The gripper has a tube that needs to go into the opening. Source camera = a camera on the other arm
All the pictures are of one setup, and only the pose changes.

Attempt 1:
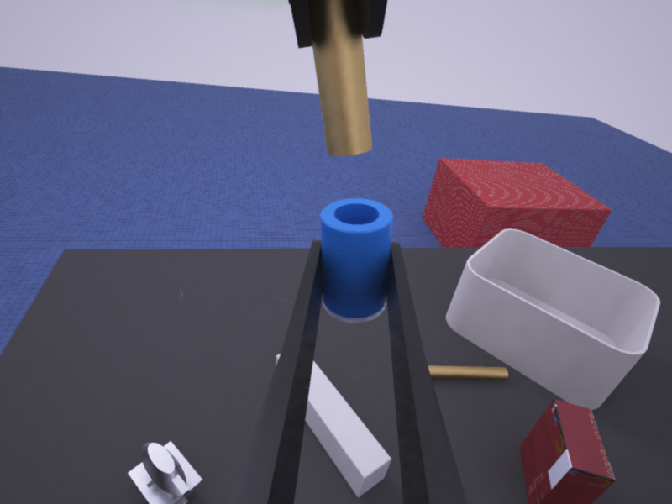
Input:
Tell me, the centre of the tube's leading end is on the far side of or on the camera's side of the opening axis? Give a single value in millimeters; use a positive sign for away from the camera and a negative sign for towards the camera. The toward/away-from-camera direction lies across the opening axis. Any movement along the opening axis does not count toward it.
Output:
-11
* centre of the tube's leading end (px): [349, 150]
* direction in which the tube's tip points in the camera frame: [0.13, 0.90, 0.42]

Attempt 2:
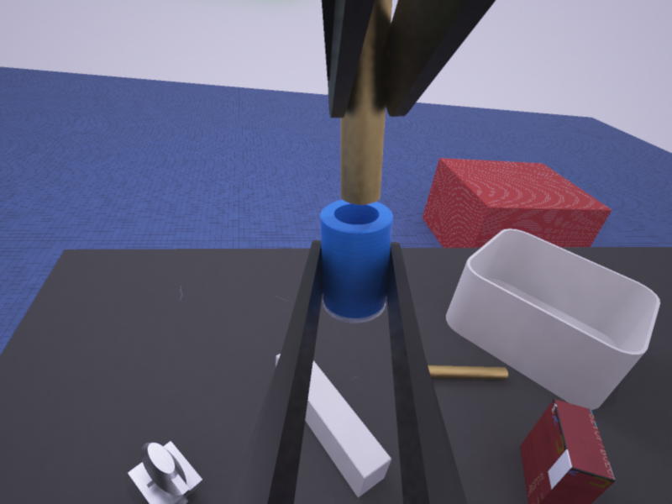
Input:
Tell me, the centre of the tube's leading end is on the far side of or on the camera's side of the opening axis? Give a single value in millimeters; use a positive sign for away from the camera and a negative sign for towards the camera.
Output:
-4
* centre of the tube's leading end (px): [360, 195]
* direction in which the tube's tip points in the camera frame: [0.00, 0.84, 0.55]

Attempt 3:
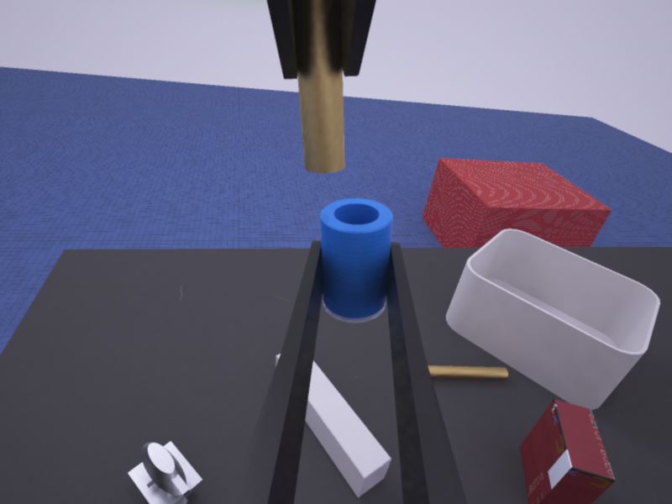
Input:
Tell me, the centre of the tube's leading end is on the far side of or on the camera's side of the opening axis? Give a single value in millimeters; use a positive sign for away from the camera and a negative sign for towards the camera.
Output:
-2
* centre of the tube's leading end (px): [324, 166]
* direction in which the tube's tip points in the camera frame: [0.03, 0.86, 0.50]

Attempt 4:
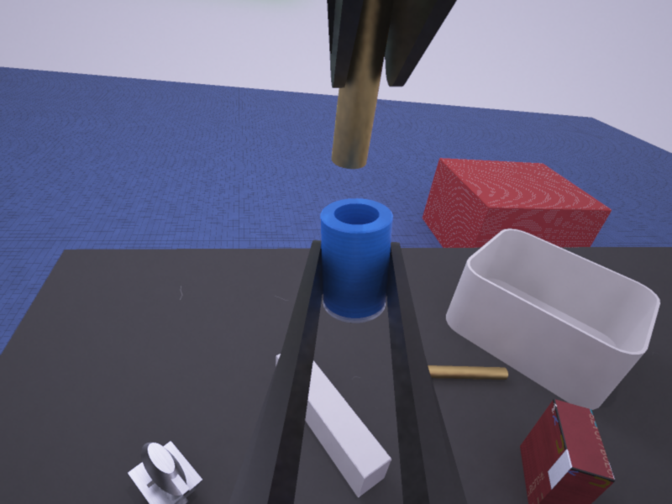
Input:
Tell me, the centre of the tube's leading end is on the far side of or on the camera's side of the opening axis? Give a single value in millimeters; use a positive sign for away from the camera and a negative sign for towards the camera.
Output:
13
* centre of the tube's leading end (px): [348, 160]
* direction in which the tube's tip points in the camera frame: [-0.11, 0.76, 0.64]

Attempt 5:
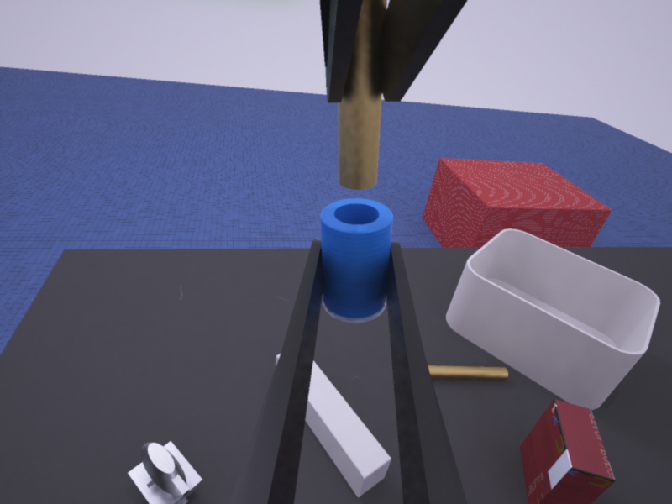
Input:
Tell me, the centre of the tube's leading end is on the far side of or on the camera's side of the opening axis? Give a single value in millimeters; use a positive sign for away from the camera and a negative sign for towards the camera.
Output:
0
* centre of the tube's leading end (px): [357, 181]
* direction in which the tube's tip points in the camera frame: [0.00, 0.84, 0.55]

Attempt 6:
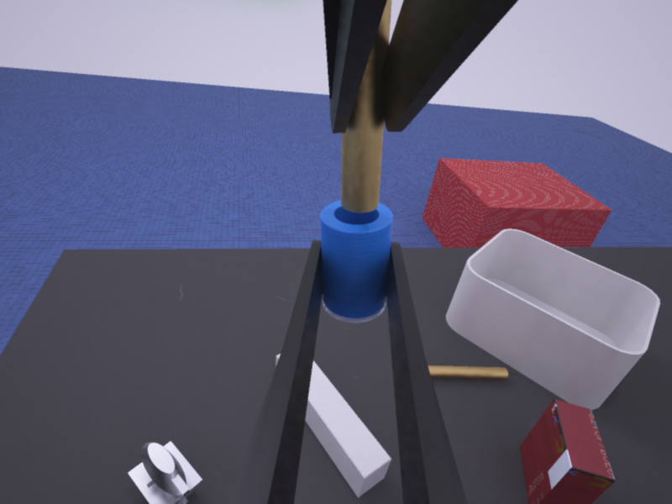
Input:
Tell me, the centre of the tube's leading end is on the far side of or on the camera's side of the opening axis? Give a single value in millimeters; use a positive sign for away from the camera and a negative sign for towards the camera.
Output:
0
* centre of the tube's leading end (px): [359, 204]
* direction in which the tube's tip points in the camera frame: [0.00, 0.84, 0.55]

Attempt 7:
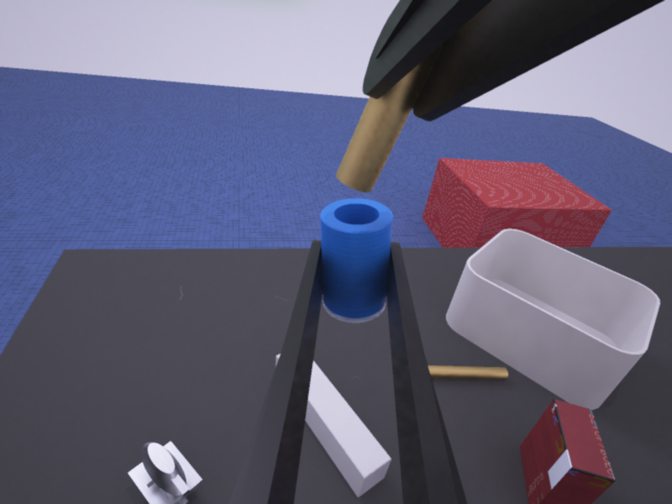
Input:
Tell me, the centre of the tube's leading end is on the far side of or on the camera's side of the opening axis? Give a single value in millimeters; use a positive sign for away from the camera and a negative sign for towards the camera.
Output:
-2
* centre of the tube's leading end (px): [354, 182]
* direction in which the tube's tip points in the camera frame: [-0.38, 0.79, 0.48]

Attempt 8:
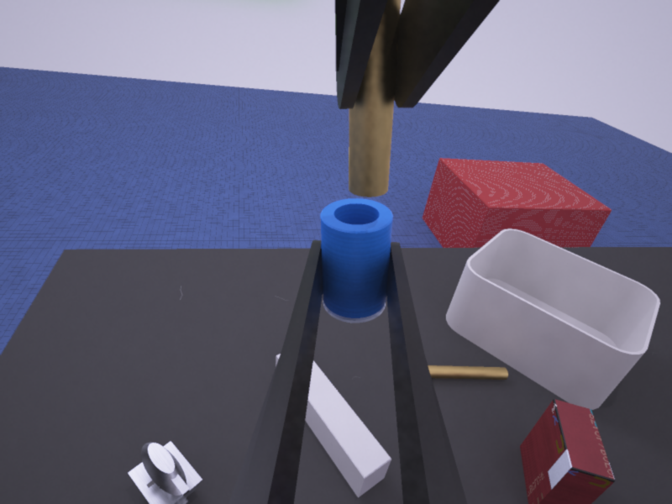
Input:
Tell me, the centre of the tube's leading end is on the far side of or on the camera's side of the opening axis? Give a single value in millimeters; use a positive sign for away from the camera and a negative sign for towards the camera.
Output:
-3
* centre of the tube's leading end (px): [368, 188]
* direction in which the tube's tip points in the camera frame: [0.01, 0.84, 0.55]
